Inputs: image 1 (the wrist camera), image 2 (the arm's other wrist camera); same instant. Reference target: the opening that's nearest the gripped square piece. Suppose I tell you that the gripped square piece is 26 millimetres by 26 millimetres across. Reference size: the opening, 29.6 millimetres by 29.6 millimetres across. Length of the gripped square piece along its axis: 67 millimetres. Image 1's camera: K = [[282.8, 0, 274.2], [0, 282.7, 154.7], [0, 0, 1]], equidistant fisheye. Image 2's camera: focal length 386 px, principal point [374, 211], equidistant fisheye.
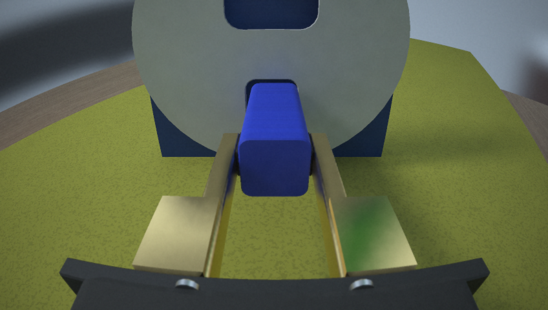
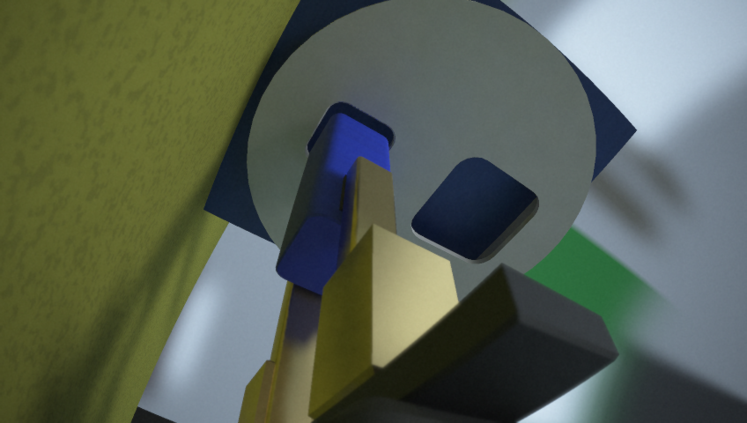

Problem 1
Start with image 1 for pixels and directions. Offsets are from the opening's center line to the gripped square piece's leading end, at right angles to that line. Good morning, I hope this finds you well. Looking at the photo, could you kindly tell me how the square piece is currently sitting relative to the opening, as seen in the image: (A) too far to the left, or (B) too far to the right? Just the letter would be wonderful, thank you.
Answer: B
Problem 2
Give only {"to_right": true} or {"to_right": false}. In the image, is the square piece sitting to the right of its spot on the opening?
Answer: {"to_right": true}
